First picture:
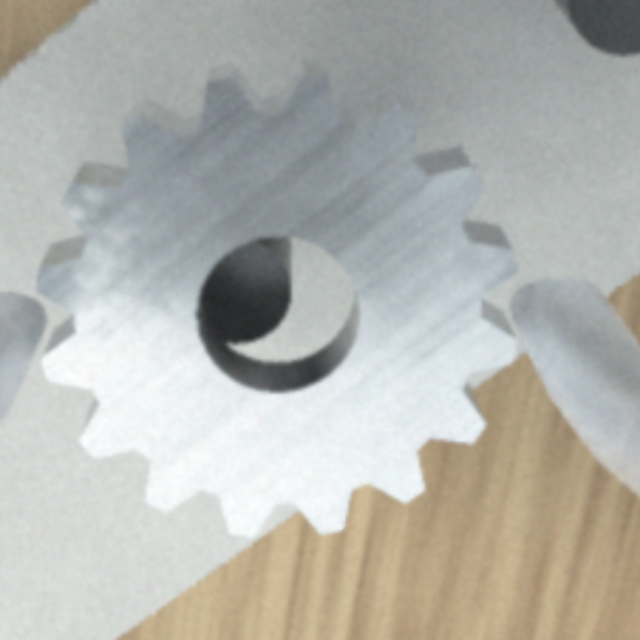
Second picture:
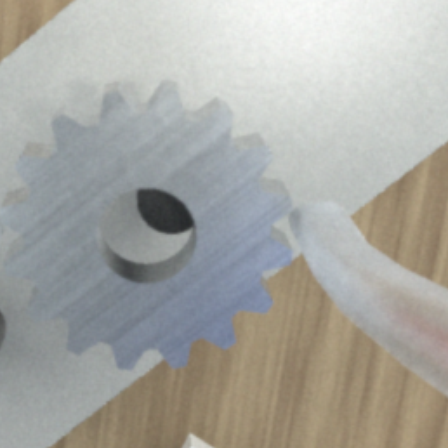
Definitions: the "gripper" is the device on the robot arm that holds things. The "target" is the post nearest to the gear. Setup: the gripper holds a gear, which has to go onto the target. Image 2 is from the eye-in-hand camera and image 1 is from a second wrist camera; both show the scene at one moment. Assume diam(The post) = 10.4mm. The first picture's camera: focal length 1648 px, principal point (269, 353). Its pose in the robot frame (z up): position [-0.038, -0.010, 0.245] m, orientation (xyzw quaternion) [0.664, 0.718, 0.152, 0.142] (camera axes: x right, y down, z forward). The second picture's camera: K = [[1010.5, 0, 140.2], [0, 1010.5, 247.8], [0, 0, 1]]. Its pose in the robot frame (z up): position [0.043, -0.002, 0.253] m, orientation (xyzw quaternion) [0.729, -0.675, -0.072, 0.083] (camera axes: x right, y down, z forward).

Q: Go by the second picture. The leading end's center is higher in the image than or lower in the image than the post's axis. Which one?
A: Lower

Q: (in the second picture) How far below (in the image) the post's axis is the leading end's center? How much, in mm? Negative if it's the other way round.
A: 2.0

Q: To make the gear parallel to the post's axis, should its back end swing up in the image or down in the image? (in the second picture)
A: Up

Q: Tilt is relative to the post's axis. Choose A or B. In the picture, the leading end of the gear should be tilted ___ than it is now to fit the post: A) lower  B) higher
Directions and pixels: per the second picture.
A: A

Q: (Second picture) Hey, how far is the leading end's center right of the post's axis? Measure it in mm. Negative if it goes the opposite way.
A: -3.8

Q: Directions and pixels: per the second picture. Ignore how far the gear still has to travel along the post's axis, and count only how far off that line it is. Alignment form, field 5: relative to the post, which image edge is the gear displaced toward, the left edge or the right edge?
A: Left edge

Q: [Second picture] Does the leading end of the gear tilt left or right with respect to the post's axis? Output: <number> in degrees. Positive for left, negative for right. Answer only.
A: -0.3
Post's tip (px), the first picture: (234, 292)
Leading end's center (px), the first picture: (277, 288)
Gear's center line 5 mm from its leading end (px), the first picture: (277, 304)
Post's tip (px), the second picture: (172, 199)
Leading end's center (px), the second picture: (146, 218)
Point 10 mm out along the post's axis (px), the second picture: (174, 212)
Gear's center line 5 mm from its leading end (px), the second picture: (146, 229)
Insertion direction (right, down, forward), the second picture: [-0.01, -0.22, 0.98]
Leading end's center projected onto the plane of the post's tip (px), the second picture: (146, 213)
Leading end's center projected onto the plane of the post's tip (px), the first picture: (277, 271)

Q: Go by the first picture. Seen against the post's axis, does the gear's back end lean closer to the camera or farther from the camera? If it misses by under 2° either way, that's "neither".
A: Closer

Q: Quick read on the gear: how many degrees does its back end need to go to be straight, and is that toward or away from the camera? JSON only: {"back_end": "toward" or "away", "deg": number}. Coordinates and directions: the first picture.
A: {"back_end": "away", "deg": 5.7}
